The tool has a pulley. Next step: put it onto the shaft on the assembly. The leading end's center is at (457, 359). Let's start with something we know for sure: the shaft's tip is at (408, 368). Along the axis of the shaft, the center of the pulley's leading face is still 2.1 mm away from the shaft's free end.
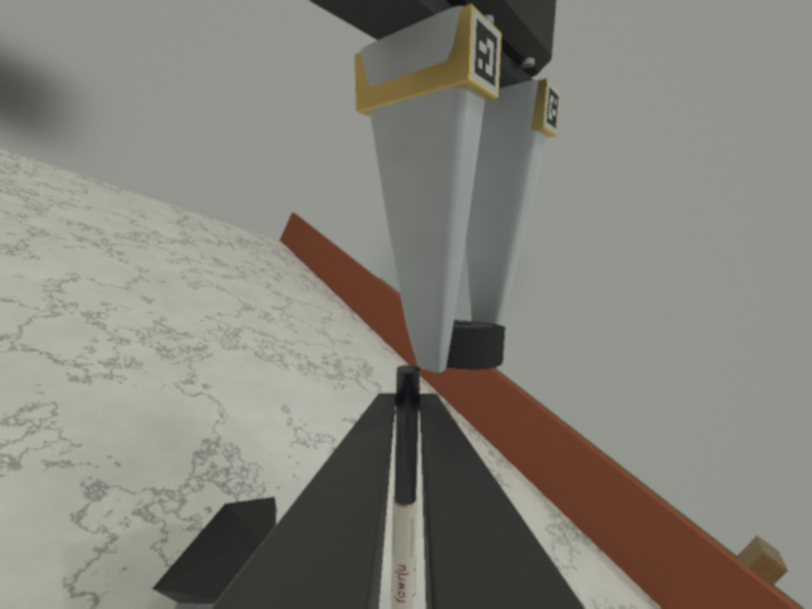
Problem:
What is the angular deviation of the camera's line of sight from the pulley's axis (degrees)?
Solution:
79 degrees
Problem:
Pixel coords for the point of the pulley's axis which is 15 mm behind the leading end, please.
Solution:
(459, 324)
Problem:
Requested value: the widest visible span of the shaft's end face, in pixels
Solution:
24 px
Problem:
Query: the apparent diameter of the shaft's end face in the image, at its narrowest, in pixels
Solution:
8 px
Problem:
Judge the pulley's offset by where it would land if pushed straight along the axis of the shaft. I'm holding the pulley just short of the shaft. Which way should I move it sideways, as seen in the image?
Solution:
Left.
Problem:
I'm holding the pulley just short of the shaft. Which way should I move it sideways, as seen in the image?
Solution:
Left.
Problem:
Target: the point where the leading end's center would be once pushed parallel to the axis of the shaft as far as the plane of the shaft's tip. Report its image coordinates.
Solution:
(457, 364)
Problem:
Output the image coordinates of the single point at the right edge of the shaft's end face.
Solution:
(420, 369)
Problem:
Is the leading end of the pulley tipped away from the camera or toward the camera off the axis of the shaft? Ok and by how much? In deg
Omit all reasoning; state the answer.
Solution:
Toward, 6 degrees
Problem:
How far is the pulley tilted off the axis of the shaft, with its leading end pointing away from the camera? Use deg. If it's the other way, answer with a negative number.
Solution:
-6
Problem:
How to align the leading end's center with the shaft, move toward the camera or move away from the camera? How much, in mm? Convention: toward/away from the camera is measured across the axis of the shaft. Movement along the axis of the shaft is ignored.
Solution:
Toward, 8.5 mm
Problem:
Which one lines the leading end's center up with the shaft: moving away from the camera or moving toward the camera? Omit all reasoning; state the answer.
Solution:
Toward
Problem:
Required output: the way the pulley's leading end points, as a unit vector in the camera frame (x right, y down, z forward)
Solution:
[-0.05, 1.00, 0.04]
